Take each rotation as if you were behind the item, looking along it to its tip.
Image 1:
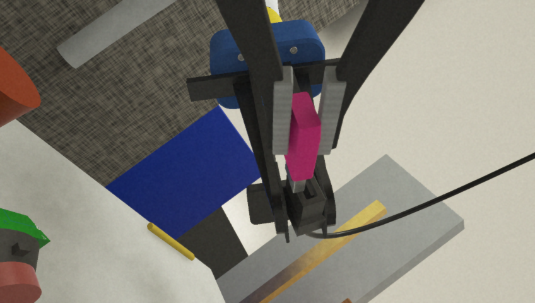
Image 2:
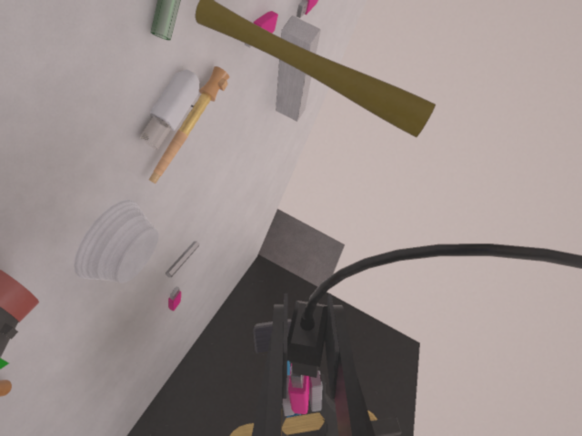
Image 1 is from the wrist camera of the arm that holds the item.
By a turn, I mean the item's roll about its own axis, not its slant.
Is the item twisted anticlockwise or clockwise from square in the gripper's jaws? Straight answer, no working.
anticlockwise
